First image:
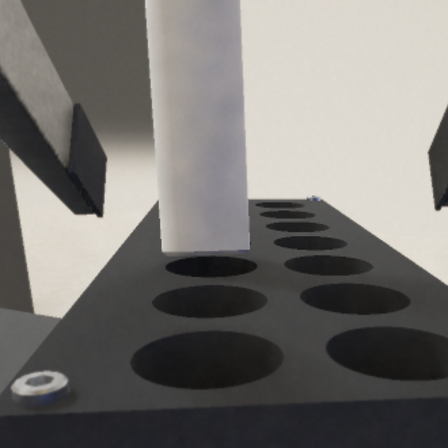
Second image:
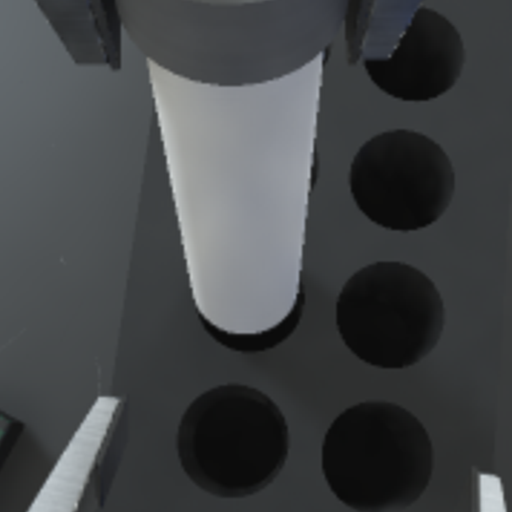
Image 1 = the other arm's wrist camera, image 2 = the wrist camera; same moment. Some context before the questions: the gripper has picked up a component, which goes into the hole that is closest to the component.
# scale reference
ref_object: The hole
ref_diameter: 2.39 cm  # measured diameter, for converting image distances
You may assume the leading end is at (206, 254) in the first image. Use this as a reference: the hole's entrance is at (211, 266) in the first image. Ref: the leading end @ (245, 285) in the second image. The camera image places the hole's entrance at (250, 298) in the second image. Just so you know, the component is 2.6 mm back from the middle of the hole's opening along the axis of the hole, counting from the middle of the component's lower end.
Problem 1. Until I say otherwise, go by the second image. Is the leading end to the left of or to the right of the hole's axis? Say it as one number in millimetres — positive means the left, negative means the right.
+1.0
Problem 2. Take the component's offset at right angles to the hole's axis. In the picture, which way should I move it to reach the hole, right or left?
right
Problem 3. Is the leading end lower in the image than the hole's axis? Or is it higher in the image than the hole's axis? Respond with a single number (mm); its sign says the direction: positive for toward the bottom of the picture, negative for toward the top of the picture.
-2.3
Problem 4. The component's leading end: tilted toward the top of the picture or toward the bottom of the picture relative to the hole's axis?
down
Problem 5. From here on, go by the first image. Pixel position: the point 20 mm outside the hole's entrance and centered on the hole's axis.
(209, 187)
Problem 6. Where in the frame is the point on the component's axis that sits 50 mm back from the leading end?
(195, 49)
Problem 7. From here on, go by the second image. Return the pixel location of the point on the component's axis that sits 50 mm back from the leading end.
(240, 175)
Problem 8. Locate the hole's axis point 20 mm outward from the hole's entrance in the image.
(248, 281)
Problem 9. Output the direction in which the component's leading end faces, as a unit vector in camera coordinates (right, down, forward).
[-0.01, 0.38, 0.93]
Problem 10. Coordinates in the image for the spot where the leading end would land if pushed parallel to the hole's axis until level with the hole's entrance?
(245, 287)
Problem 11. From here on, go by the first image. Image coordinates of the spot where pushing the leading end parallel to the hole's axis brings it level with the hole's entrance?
(207, 264)
